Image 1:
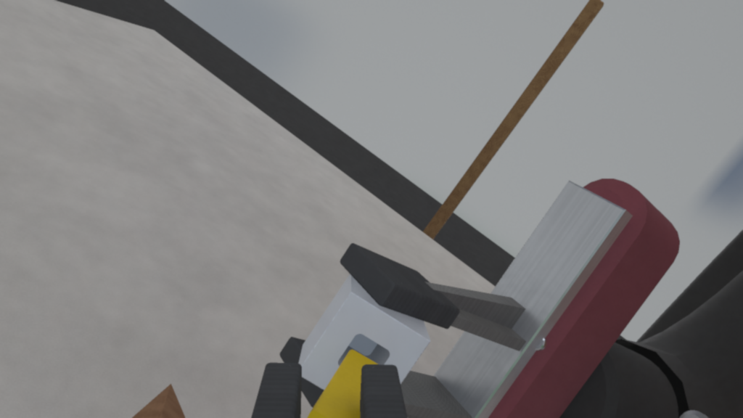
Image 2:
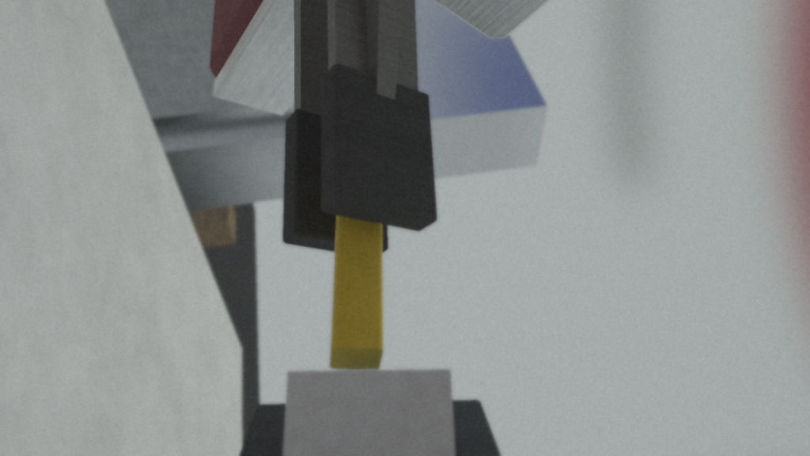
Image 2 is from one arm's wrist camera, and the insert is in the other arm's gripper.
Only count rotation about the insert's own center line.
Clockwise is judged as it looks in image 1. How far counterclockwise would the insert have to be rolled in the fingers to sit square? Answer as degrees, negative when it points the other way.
26
